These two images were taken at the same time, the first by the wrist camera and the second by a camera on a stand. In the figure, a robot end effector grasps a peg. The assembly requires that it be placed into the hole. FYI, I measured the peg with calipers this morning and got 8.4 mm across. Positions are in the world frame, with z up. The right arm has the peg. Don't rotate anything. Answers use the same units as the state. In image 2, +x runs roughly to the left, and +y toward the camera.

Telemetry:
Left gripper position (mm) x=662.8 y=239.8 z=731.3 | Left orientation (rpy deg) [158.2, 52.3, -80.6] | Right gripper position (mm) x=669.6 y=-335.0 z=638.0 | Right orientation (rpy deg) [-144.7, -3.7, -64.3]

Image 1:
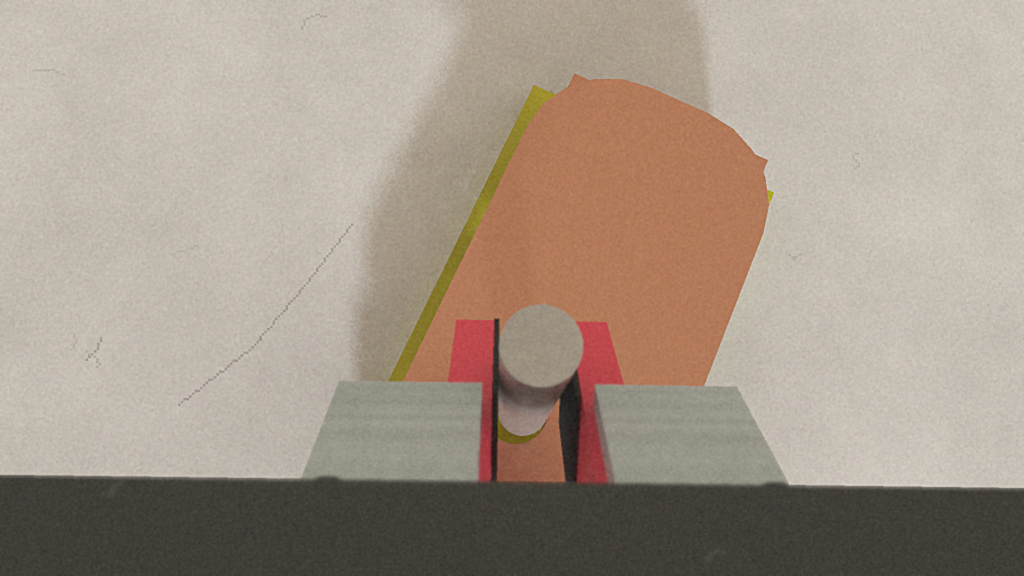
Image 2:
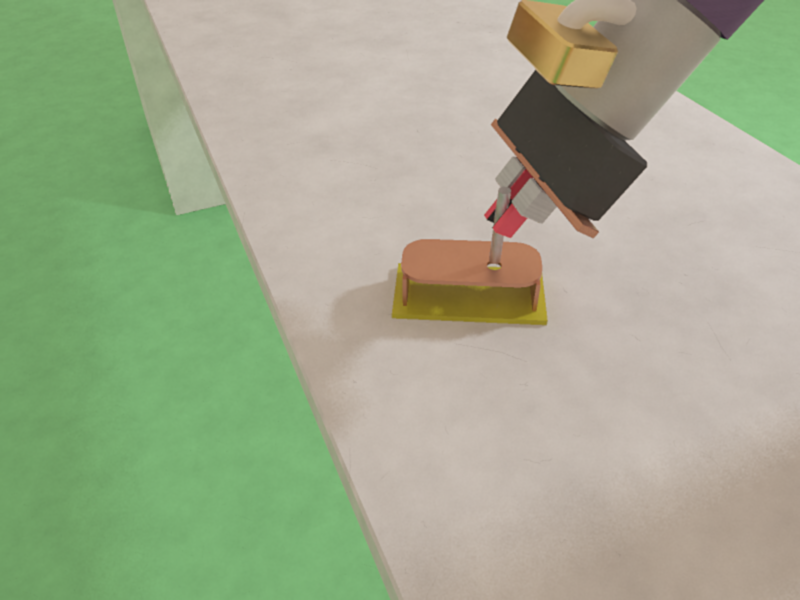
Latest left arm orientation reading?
[158.2, 52.3, -80.6]

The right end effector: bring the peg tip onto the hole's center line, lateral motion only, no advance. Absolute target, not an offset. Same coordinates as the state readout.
x=669.5 y=-334.1 z=638.0

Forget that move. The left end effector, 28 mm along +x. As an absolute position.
x=690.8 y=239.8 z=731.3
